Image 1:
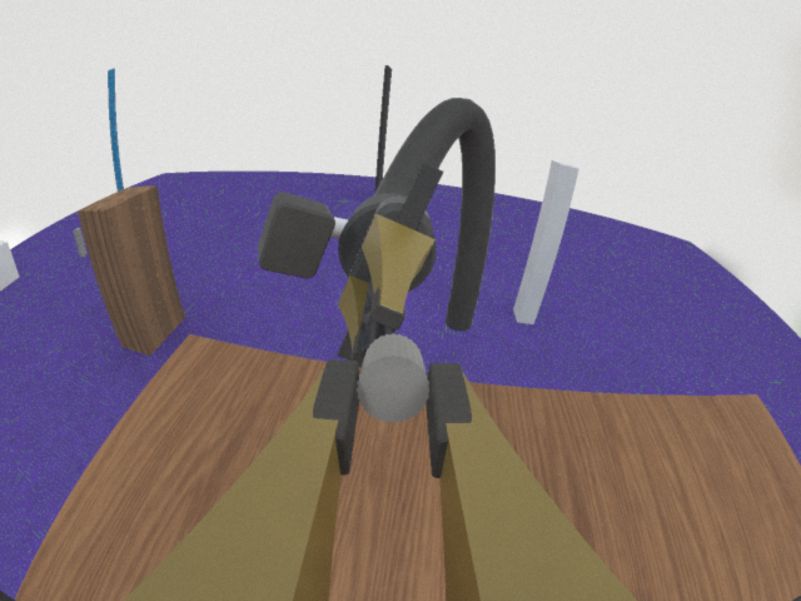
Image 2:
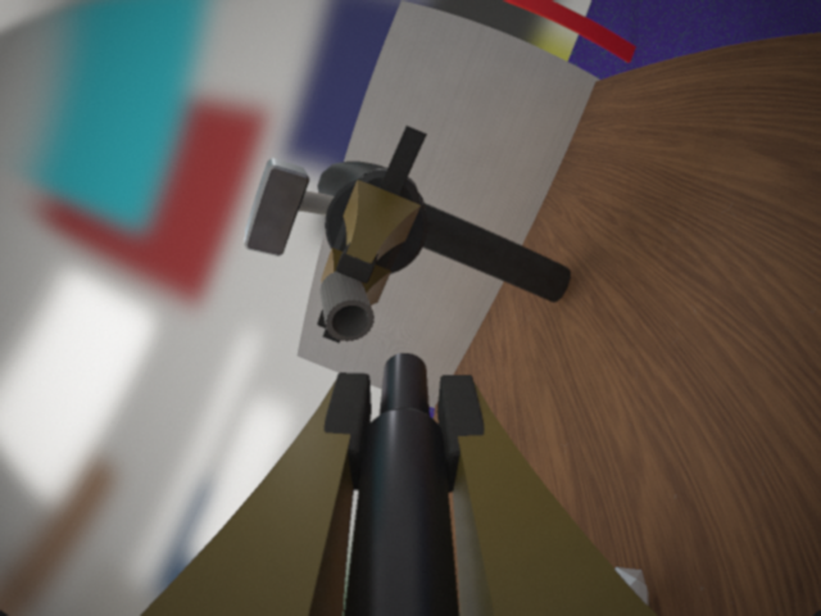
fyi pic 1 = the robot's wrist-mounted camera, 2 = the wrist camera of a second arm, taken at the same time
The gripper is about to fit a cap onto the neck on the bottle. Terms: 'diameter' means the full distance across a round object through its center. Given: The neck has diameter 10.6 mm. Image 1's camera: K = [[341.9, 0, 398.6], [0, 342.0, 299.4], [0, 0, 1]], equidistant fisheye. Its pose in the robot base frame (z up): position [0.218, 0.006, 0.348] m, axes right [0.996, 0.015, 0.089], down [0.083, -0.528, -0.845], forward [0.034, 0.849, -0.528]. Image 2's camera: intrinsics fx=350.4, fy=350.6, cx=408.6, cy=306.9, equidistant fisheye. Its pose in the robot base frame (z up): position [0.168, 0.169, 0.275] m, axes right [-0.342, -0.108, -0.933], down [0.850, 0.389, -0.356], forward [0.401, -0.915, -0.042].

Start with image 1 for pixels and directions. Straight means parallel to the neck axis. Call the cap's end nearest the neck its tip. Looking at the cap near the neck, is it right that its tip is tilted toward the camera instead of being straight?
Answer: No
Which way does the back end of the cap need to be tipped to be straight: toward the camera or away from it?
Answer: The back end needs to be tipped away from the camera.
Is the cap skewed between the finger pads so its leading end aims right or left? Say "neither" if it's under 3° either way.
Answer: neither
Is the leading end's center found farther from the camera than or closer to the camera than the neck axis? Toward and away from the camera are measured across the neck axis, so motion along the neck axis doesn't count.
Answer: Closer
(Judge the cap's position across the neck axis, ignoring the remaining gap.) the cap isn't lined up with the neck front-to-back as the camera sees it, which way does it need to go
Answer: back, away from the camera
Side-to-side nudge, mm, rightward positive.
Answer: -5.6 mm
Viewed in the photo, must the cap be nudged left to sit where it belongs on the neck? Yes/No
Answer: Yes
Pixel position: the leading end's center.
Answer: (393, 361)
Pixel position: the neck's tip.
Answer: (375, 356)
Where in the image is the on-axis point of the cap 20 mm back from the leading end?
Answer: (393, 389)
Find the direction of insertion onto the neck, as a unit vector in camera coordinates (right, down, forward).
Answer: [0.00, -0.43, 0.90]
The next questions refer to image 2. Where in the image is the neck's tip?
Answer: (405, 370)
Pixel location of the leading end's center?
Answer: (350, 321)
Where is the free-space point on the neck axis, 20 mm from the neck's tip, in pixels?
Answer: (405, 330)
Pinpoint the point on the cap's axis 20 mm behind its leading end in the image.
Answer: (341, 290)
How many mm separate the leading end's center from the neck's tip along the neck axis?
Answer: 25.1 mm
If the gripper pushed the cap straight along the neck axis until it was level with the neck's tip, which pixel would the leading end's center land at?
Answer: (335, 368)
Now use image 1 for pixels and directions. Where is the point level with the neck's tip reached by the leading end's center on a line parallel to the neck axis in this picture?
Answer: (394, 317)
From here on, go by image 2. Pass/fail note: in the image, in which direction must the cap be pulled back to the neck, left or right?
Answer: Right
